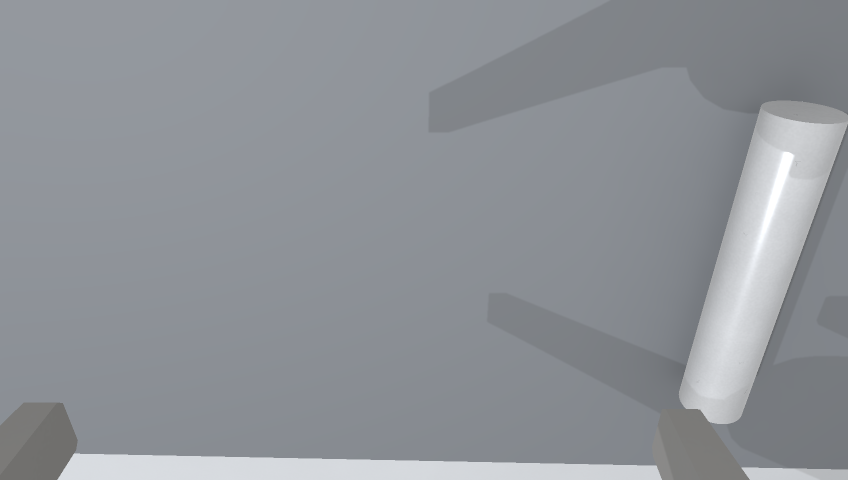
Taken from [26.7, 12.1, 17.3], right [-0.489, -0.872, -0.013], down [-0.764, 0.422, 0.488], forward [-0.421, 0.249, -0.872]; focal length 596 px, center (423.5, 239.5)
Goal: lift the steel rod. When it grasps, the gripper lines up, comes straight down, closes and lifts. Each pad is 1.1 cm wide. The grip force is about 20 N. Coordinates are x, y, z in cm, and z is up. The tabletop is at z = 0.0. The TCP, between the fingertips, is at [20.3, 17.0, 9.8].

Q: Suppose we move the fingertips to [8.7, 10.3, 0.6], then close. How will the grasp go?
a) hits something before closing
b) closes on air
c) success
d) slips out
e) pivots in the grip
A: c

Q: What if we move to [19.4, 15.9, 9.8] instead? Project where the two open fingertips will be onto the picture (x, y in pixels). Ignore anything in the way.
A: [154, 432] and [735, 438]

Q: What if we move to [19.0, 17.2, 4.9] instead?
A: [203, 311] and [603, 315]

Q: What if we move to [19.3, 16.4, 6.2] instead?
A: [204, 323] and [644, 327]

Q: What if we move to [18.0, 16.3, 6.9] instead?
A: [230, 381] and [675, 386]

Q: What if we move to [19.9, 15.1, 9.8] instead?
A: [168, 399] and [773, 405]
